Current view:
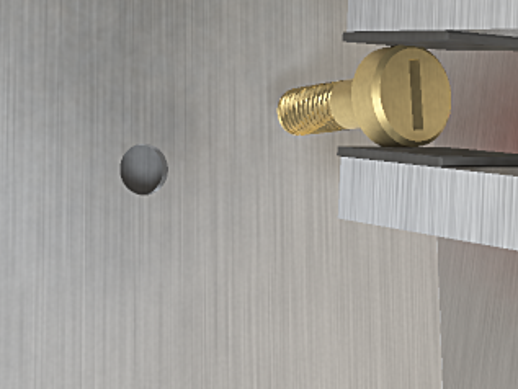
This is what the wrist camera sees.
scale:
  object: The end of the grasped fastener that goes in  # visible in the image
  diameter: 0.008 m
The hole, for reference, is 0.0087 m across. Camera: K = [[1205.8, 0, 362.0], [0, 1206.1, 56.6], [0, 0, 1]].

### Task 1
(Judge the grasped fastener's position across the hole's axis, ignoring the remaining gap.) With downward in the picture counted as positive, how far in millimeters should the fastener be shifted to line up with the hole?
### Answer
+5.1 mm
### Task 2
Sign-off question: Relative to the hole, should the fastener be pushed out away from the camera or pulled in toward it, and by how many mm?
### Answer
In toward the camera, 19.7 mm
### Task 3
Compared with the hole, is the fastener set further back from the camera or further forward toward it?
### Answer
Further back
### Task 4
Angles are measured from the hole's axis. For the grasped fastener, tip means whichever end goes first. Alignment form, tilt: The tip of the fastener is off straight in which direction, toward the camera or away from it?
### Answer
The tip is off straight by 4° toward the camera.
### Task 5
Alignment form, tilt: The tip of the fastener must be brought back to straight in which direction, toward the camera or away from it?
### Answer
The tip must be brought back 4° away from the camera.
